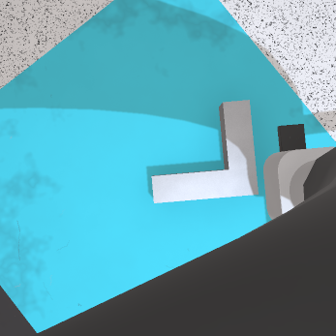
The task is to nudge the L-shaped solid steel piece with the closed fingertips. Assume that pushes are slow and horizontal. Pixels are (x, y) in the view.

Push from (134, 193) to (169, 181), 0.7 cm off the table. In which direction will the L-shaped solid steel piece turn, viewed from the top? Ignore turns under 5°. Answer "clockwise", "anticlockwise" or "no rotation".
no rotation

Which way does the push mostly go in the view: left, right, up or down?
right
